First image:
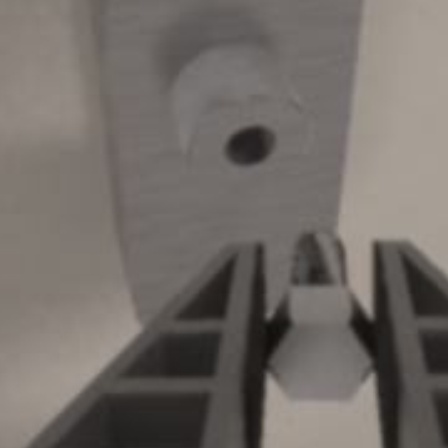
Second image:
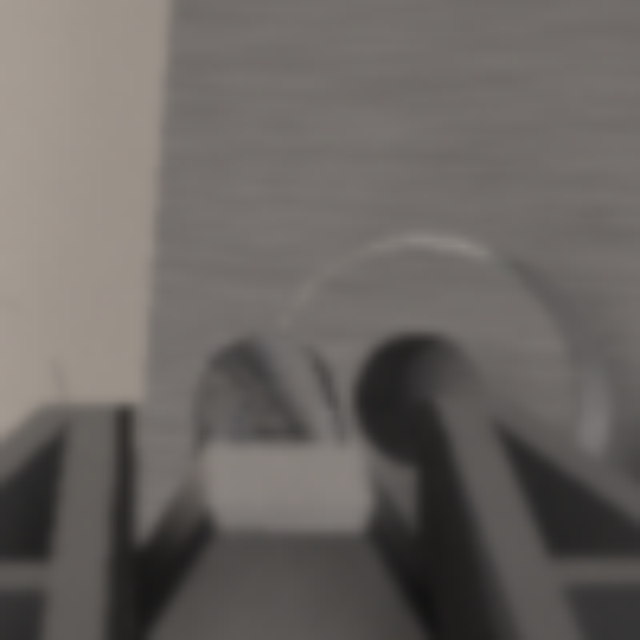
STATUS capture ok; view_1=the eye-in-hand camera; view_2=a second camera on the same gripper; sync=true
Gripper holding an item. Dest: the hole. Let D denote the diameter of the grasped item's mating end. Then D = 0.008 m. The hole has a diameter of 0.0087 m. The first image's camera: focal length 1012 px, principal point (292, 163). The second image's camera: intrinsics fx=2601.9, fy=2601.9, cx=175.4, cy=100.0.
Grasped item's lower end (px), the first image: (318, 250)
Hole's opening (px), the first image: (250, 146)
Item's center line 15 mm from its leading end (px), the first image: (319, 304)
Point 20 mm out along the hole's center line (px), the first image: (285, 237)
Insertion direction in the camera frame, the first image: [-0.29, -0.68, 0.68]
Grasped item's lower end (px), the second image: (264, 395)
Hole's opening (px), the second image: (418, 399)
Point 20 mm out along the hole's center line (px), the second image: (346, 399)
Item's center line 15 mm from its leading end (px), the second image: (275, 511)
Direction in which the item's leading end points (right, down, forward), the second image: [0.00, -0.27, 0.96]
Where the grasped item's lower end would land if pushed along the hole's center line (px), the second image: (360, 396)
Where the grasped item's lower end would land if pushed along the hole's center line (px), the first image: (273, 142)
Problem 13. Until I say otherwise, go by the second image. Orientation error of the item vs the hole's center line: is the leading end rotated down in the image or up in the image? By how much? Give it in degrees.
22° up
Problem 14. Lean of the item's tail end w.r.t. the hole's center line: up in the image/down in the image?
Down
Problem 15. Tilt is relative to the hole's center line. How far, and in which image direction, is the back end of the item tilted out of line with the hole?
16° to the right
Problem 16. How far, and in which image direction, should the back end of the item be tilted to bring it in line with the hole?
16° to the left
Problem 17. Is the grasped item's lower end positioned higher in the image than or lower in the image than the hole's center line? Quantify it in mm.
0.2 mm higher
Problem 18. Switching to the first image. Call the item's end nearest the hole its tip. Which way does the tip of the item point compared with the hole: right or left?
Right
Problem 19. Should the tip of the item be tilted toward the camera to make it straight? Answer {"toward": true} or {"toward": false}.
{"toward": true}
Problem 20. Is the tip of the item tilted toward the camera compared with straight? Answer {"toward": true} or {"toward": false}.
{"toward": false}
